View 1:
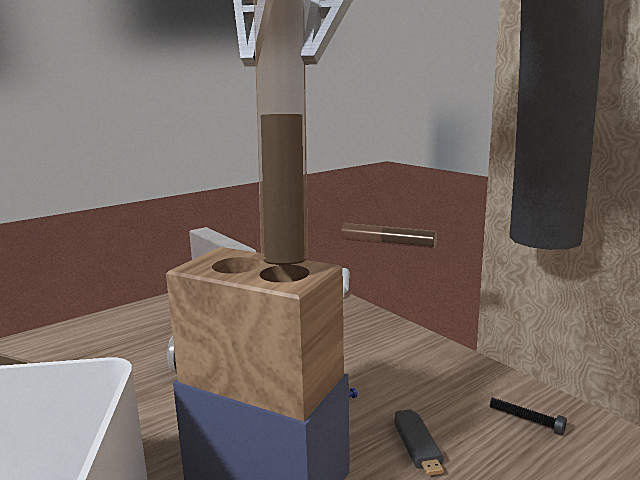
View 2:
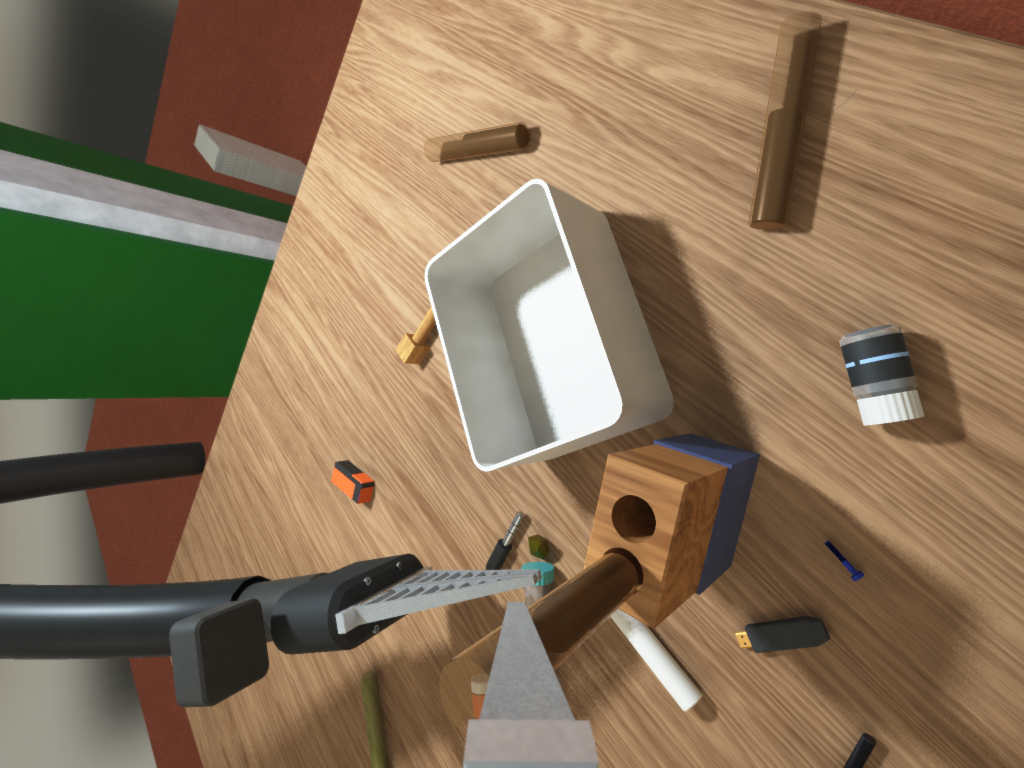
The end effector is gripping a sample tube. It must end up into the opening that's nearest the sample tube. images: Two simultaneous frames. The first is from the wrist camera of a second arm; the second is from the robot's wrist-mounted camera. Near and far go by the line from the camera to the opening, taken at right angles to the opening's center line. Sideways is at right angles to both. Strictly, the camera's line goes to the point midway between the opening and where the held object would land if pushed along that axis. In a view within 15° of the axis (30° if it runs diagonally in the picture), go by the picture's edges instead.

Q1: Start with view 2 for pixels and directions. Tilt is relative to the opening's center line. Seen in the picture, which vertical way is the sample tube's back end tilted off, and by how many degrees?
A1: Down, 3°
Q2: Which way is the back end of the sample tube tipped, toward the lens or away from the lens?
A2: Toward the lens
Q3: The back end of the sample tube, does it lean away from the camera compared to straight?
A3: No
